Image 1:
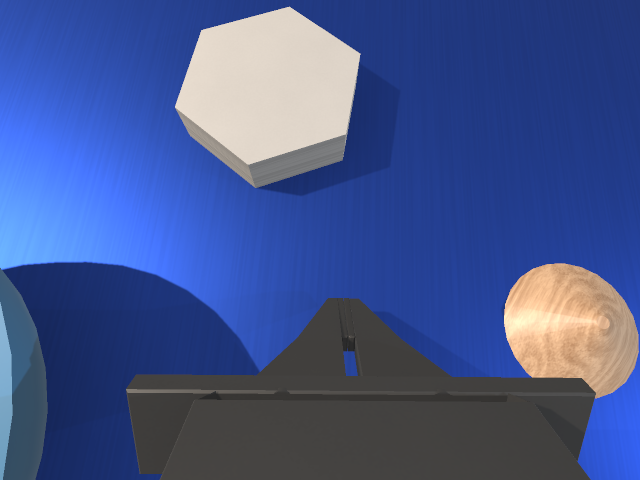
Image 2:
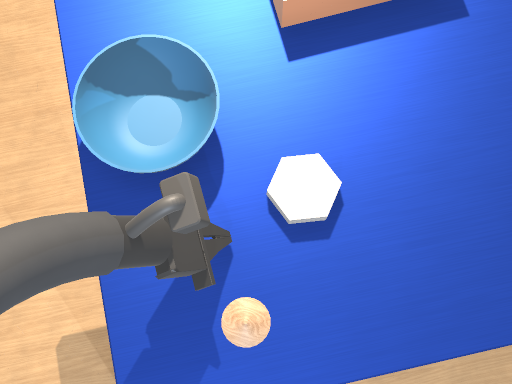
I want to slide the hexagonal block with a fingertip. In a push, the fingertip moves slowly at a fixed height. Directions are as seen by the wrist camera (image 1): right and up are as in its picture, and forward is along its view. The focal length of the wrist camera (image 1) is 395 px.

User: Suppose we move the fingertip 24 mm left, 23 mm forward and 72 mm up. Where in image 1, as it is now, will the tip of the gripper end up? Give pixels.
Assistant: [284, 129]

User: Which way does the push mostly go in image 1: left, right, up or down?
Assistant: up

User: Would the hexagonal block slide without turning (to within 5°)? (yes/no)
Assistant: yes
